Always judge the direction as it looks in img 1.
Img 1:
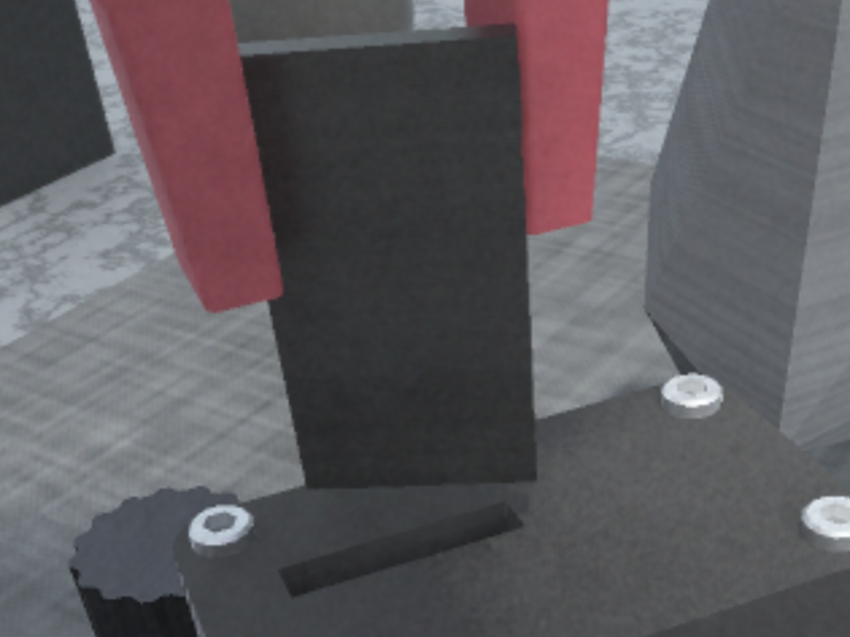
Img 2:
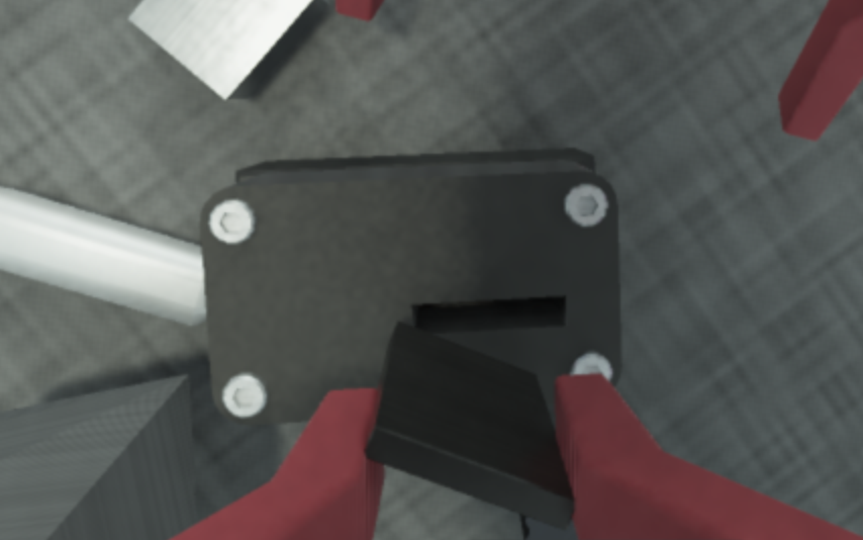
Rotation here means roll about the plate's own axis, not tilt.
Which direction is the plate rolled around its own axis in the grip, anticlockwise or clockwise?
clockwise
